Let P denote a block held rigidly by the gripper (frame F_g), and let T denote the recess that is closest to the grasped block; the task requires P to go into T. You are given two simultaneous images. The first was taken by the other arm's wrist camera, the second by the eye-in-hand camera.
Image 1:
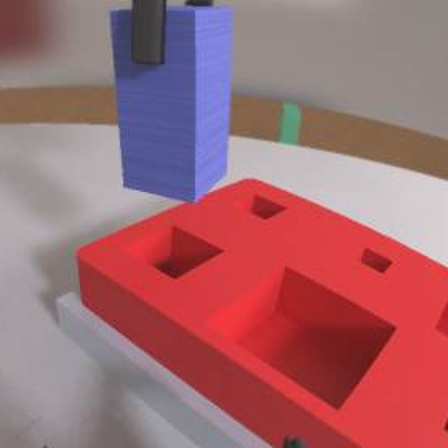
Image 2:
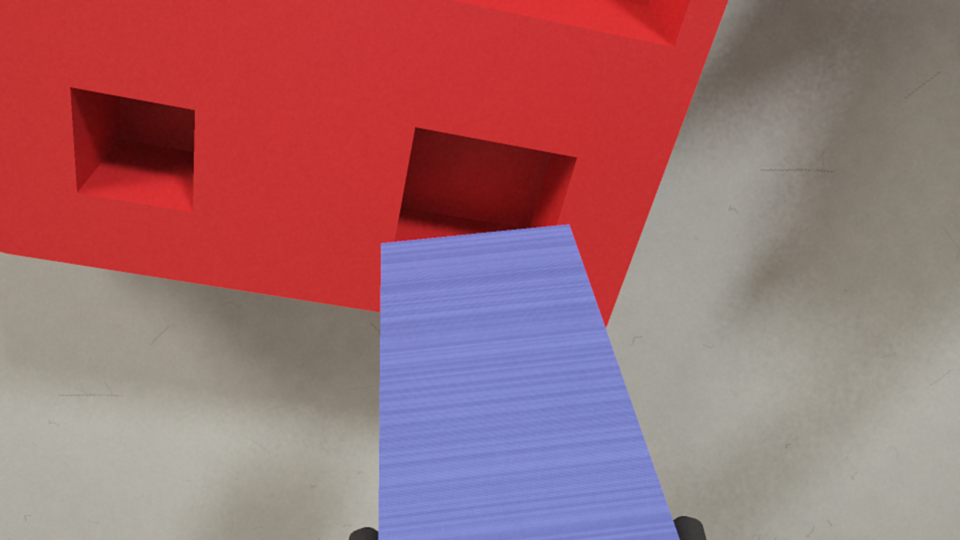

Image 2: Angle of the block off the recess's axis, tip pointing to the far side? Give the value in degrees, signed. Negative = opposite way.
-1

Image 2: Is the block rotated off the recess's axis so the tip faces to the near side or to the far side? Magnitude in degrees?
near side, 1 degree

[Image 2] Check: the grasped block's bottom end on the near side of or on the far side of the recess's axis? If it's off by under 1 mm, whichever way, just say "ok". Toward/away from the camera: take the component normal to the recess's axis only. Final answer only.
ok

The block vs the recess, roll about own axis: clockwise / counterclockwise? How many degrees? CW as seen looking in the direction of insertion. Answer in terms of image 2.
counterclockwise, 15 degrees

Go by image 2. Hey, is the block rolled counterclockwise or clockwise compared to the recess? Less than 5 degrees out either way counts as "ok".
counterclockwise

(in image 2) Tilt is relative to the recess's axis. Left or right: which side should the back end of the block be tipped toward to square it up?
Left

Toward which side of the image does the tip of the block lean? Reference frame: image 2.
Left
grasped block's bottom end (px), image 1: (176, 179)
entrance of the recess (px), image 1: (173, 249)
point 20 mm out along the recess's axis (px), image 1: (175, 208)
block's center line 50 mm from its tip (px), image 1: (174, 55)
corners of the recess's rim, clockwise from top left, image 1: (120, 248), (171, 224), (224, 251), (174, 279)
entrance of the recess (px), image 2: (480, 213)
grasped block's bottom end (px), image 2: (481, 308)
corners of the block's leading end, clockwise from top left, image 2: (381, 242), (569, 224), (568, 365), (402, 383)
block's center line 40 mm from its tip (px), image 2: (509, 491)
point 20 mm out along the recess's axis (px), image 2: (482, 267)
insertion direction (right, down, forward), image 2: [-0.02, -0.56, 0.83]
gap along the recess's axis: 32.4 mm
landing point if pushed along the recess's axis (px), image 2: (478, 213)
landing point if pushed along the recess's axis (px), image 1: (173, 248)

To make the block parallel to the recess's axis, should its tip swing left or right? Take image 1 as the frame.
left
